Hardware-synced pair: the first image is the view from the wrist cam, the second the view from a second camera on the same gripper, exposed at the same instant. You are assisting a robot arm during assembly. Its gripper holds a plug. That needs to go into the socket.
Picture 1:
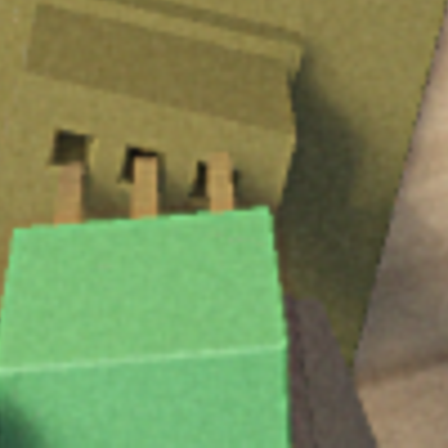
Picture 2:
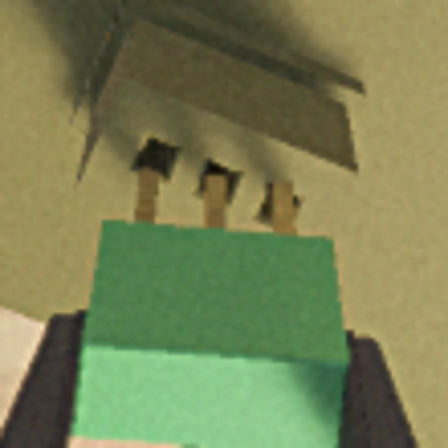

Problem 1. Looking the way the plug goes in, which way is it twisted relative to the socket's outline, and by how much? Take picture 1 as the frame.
Counterclockwise, 17°

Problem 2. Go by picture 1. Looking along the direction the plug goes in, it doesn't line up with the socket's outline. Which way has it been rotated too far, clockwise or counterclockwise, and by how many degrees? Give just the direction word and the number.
counterclockwise 17
